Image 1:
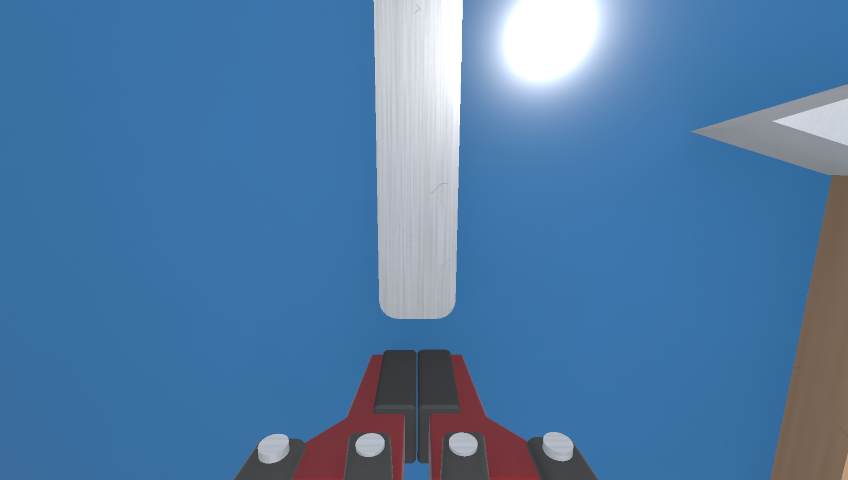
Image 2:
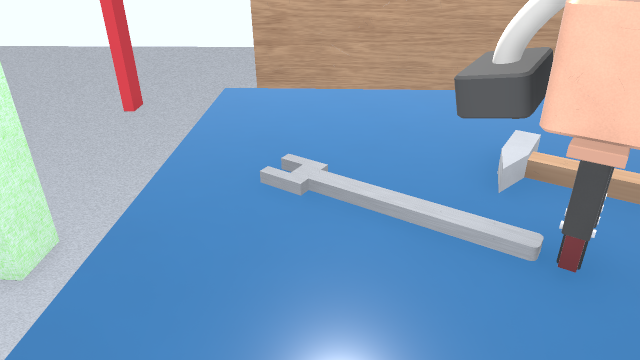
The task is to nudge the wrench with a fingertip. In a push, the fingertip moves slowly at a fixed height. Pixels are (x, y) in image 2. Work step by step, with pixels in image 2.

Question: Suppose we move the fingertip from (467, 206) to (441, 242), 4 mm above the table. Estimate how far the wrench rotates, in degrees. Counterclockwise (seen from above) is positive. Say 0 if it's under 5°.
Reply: Center of mass: (376, 198)
Looking along the push, its line passes 59 mm left of the center of mass.
Pushing on the left turns it clockwise.
Answer: -22
